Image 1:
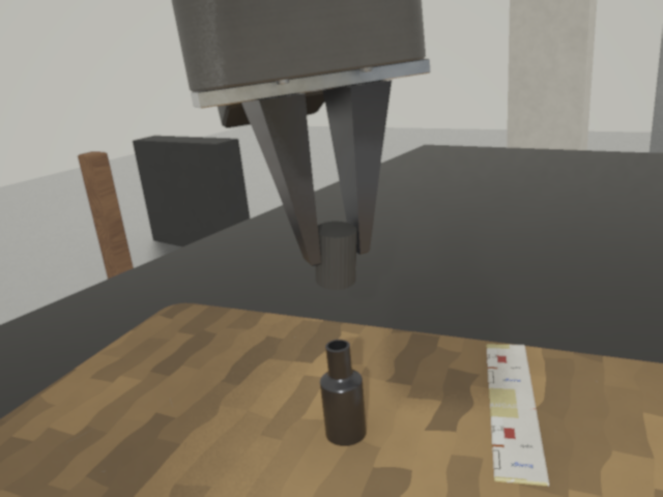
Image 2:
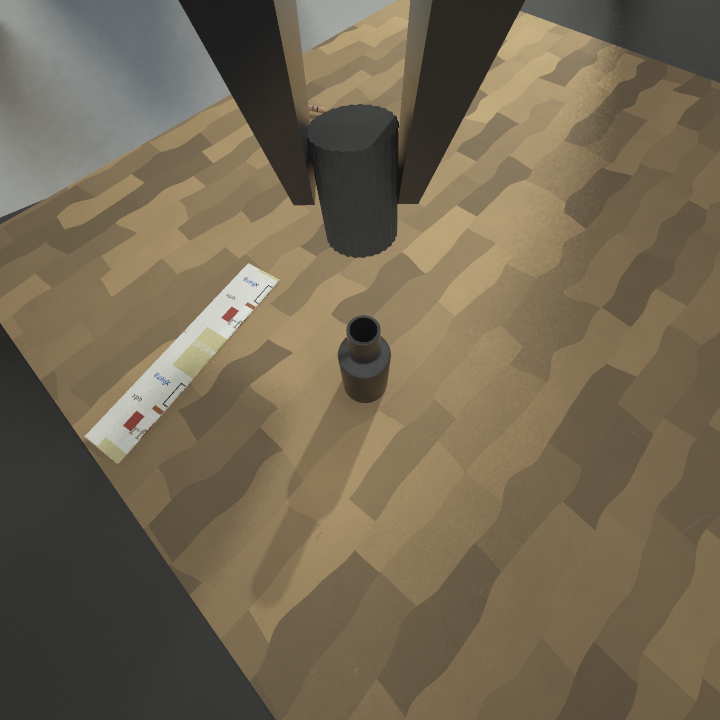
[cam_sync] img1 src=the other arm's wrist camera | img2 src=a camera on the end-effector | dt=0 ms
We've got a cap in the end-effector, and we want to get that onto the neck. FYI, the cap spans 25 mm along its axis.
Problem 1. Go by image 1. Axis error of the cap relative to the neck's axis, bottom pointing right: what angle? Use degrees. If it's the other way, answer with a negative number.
-5.1

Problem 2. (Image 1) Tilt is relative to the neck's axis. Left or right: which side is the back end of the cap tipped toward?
Right

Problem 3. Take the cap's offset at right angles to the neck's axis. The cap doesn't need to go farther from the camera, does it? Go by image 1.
Yes, it does.

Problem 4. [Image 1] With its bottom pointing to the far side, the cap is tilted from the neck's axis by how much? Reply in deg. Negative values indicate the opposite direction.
5.4

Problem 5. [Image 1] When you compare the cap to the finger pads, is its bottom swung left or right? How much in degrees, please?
4.5 degrees left
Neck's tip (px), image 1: (337, 345)
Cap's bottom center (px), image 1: (335, 279)
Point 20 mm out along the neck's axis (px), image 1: (334, 308)
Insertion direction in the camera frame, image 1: [0.09, 0.93, 0.35]
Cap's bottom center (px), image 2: (361, 233)
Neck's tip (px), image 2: (363, 329)
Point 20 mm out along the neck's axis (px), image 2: (362, 296)
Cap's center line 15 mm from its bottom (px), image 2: (356, 177)
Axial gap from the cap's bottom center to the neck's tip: 38 mm
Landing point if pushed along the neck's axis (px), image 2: (364, 311)
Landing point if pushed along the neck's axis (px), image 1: (342, 352)

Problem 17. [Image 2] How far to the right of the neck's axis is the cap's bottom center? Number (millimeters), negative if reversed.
0

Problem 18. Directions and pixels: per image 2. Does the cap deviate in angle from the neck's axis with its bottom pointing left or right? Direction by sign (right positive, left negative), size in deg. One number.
3.0

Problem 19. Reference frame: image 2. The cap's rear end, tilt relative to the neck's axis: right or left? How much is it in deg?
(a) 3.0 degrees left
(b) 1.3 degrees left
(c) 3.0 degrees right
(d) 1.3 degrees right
a
